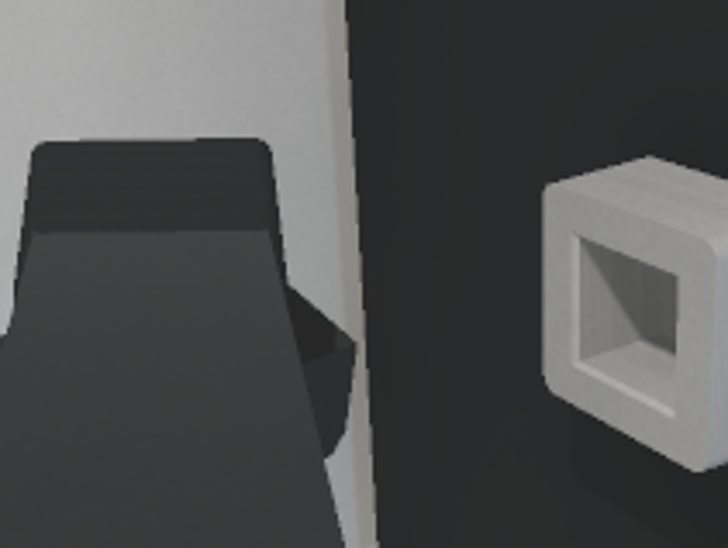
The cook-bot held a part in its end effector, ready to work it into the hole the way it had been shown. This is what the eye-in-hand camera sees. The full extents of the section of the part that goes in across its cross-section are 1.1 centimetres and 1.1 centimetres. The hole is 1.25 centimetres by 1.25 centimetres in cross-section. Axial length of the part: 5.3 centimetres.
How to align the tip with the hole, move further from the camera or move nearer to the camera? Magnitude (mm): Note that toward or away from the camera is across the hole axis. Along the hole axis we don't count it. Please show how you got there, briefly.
Tip at [317, 357], hole at [621, 323]
Gap along the axis ≈ 30.3 mm
Pushed straight in, it lands at [614, 267]
Its miss has a component of 11.8 px nearer to the camera
Scale that way ≈ 7.11 px/mm
Offset = 11.8 / 7.11 = 1.7 mm
Answer: 1.7 mm further

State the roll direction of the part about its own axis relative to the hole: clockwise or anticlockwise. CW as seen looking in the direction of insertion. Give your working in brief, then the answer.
Across its tip, its midline runs from [286, 328] to [351, 388]
Matched to the hole, that would run from [286, 341] to [351, 375]
So it's rolled about 15° clockwise
Answer: clockwise

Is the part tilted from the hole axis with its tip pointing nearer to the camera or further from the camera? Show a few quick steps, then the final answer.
If it were straight, the part would be seen about 64° from end-on
It's seen about 59° from end-on
Its back end leans 64 - 59 = 5° nearer to the camera, so its tip points further from the camera
Answer: further
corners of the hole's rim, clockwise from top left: [575, 239], [674, 279], [669, 411], [575, 362]
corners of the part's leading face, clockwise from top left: [290, 285], [357, 343], [345, 430], [281, 370]
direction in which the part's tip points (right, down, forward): [0.86, -0.30, 0.41]
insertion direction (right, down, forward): [0.91, -0.26, 0.32]
